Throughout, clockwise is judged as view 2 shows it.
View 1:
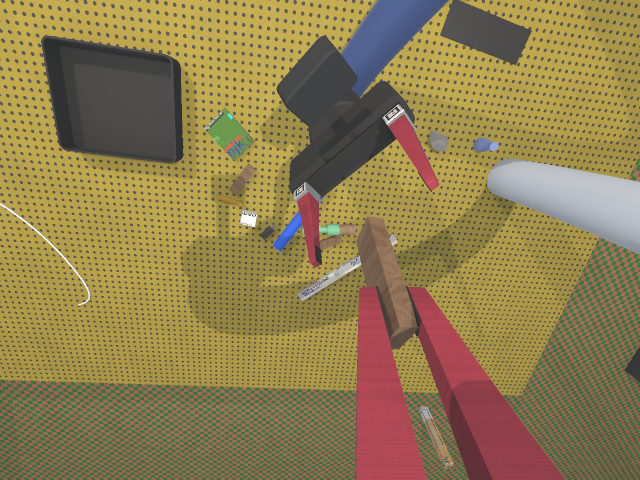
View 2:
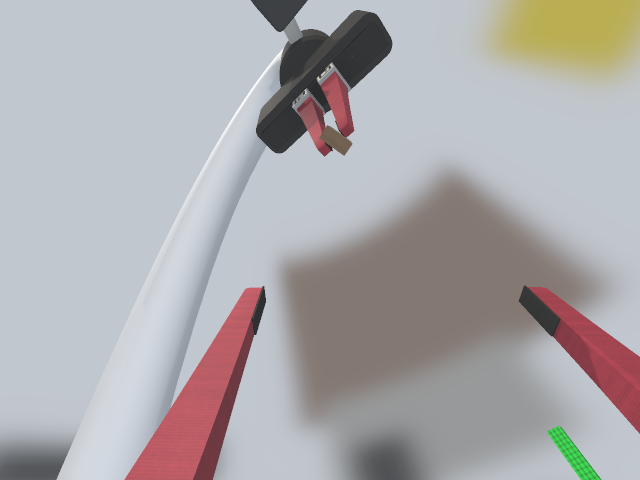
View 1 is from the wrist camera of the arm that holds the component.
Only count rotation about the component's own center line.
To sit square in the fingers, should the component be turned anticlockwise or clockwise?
clockwise
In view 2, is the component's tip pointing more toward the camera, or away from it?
toward
